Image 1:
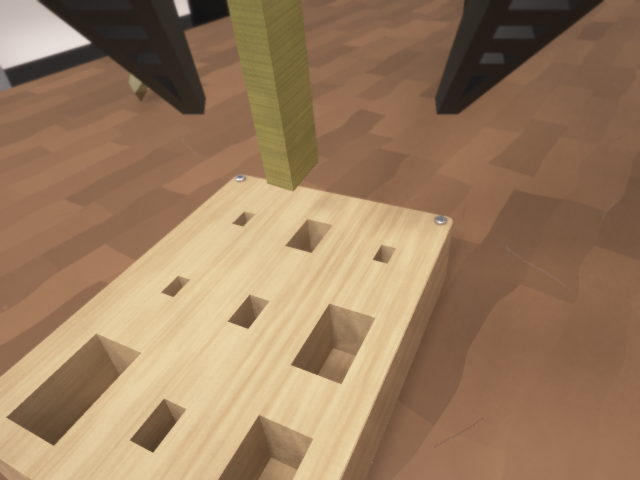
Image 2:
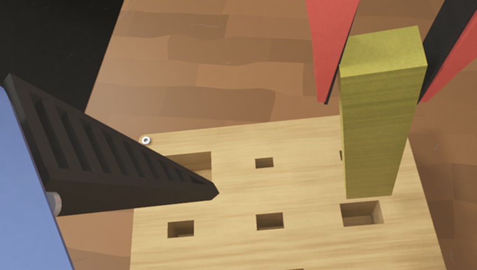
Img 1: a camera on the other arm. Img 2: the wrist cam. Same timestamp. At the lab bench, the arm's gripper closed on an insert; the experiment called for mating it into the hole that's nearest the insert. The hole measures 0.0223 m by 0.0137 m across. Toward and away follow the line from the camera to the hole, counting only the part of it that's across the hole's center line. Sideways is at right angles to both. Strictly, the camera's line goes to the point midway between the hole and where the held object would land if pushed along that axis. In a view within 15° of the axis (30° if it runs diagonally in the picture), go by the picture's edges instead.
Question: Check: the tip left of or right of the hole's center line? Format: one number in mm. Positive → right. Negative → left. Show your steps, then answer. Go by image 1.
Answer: Tip at [293, 172], hole at [309, 235]
Gap along the axis ≈ 34.0 mm
Pushed straight in, it lands at [301, 235]
Its miss has a component of 8.3 px left
Scale that way ≈ 2.14 px/mm
Offset = 8.3 / 2.14 = 3.9 mm
=> -3.9
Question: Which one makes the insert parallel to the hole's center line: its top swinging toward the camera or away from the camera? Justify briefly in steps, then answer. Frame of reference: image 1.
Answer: If it were straight, the insert would be seen about 60° from end-on
It's seen about 52° from end-on
Its top leans 60 - 52 = 8° toward the camera, so its tip points away from the camera
=> away
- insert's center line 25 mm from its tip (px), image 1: [285, 120]
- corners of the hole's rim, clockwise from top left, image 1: [307, 219], [332, 225], [311, 253], [285, 245]
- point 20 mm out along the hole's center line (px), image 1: [305, 199]
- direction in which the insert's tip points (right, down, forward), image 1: [0.09, 0.68, 0.73]
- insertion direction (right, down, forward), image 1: [0.07, 0.78, 0.62]
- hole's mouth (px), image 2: [361, 213]
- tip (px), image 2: [366, 185]
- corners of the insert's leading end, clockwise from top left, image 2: [343, 175], [387, 171], [391, 195], [346, 199]
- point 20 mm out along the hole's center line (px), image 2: [367, 201]
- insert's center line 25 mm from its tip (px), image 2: [368, 167]
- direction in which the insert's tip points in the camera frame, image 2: [0.24, 0.42, 0.88]
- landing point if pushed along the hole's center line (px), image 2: [357, 207]
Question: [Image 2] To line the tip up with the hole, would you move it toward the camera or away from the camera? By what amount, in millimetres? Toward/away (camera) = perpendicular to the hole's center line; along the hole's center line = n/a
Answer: 1.9 mm toward
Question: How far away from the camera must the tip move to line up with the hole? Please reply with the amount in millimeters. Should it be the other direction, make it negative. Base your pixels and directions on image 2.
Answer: -1.9
